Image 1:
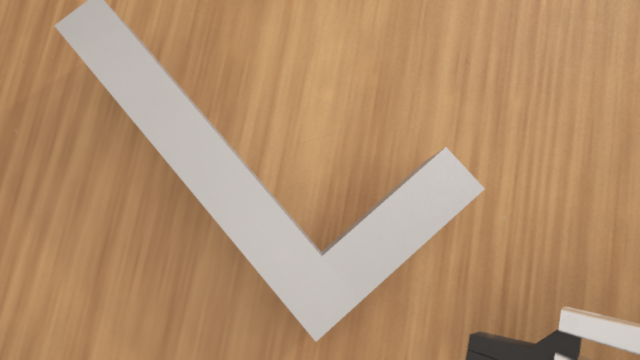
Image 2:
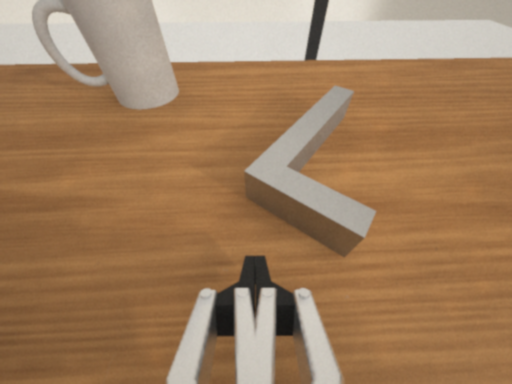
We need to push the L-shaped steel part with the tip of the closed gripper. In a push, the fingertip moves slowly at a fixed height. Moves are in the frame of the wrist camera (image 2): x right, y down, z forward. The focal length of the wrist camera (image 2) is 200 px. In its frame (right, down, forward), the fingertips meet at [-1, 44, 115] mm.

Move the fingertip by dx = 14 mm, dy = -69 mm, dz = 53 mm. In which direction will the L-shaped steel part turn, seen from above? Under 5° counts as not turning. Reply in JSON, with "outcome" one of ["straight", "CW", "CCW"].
{"outcome": "CW"}

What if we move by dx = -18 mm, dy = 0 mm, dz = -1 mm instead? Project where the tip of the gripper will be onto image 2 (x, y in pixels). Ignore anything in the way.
[224, 268]
